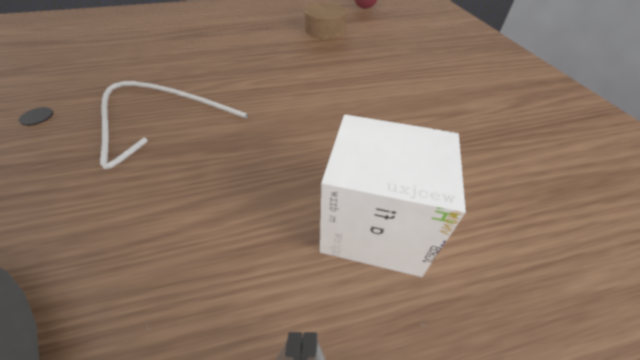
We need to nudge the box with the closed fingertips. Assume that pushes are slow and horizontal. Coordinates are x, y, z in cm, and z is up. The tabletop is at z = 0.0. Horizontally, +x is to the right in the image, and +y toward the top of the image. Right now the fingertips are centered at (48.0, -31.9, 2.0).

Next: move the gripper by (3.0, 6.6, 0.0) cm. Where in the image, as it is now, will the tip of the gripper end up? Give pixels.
(357, 219)

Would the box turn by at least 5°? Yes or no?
Yes

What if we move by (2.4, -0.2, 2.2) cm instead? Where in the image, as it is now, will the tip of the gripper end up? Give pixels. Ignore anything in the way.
(365, 338)

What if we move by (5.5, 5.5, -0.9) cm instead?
(401, 243)

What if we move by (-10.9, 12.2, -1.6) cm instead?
(164, 167)
